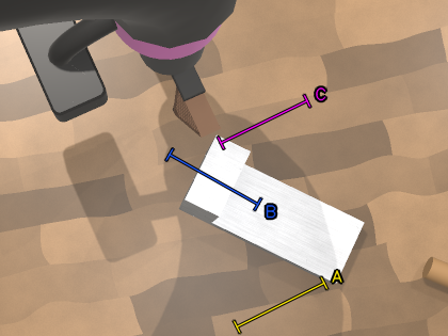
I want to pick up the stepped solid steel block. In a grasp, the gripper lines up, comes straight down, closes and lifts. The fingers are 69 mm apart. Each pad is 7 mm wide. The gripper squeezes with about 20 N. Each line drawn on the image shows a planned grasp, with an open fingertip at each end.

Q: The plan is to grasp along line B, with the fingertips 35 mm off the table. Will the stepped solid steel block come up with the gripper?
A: Yes.
